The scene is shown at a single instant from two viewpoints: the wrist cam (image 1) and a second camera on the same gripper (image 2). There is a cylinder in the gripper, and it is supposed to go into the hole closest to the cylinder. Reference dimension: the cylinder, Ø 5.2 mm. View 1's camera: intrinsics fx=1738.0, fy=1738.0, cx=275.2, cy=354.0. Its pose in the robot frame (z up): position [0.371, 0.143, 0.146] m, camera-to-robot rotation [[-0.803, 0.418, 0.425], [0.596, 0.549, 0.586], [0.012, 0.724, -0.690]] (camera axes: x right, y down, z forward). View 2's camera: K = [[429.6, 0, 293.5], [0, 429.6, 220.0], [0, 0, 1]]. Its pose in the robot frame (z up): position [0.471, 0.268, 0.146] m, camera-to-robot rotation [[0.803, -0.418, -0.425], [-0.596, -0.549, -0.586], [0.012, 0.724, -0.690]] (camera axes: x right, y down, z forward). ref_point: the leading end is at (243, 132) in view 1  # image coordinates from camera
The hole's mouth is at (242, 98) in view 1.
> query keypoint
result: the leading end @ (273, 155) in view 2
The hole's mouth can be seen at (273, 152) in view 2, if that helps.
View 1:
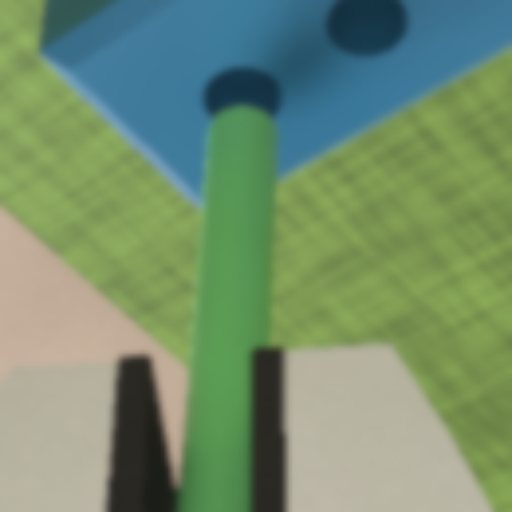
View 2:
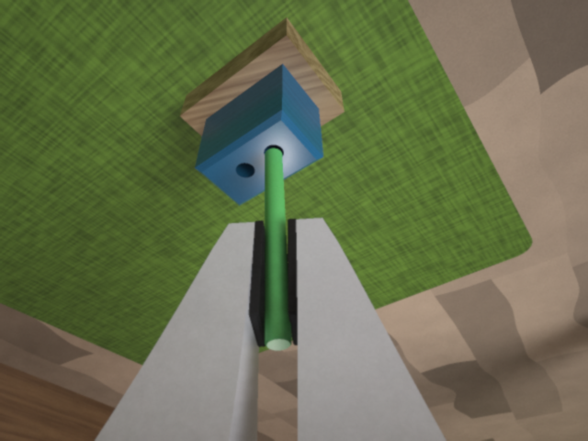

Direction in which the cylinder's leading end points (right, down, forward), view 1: [0.03, -0.73, 0.69]
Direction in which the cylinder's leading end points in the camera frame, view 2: [-0.05, -0.72, 0.69]
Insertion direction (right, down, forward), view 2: [-0.01, -0.72, 0.69]
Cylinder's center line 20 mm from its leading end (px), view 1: (231, 325)
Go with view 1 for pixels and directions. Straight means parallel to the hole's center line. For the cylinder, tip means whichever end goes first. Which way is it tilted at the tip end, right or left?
right
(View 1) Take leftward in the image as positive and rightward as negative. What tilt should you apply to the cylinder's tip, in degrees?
2°
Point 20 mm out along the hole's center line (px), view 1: (242, 285)
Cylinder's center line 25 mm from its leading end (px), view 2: (275, 216)
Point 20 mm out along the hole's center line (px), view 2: (272, 198)
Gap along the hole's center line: 3 mm
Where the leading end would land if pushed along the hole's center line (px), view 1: (243, 110)
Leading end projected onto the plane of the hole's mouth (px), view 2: (273, 149)
